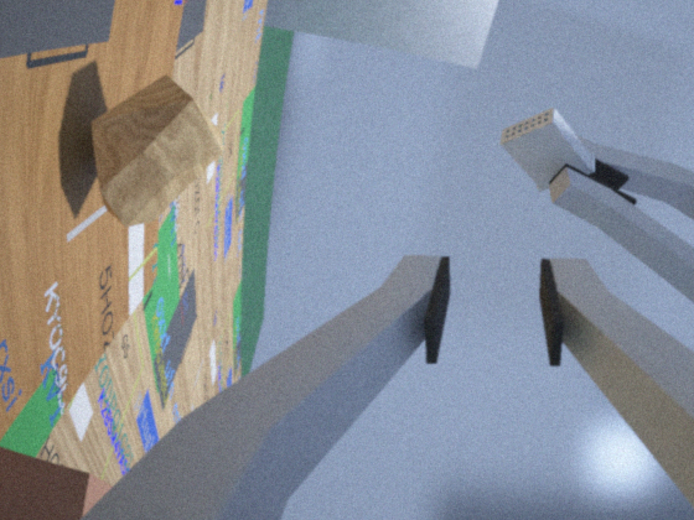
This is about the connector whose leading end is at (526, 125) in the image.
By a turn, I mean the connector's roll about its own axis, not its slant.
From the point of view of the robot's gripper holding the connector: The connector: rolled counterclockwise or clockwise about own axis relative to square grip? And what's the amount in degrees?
13° counterclockwise

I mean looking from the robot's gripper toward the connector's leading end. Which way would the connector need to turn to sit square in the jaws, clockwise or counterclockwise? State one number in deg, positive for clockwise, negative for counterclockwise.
13

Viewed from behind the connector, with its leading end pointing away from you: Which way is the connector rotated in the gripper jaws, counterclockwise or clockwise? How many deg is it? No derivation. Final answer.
13° counterclockwise

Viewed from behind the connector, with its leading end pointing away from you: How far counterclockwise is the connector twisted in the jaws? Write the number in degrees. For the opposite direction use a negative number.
13
